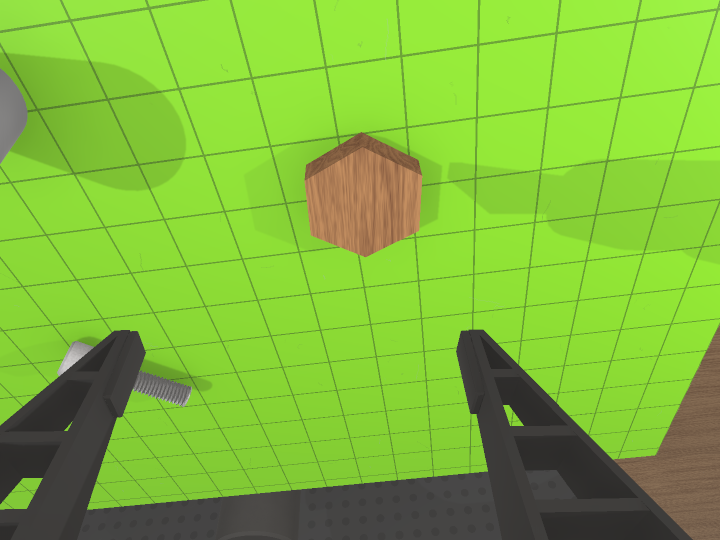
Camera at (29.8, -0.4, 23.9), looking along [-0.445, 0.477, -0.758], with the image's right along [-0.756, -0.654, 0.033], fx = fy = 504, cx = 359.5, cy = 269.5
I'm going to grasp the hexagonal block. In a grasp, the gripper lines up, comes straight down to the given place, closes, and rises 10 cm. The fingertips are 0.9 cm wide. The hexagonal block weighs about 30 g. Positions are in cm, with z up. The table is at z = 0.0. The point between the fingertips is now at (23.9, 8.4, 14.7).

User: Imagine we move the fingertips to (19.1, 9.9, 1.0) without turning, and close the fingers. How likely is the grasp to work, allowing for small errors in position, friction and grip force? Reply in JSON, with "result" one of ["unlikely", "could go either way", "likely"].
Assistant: {"result": "likely"}

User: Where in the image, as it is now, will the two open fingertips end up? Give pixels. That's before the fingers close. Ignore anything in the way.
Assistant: (290, 198) and (451, 199)

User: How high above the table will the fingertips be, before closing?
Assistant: 1.0 cm
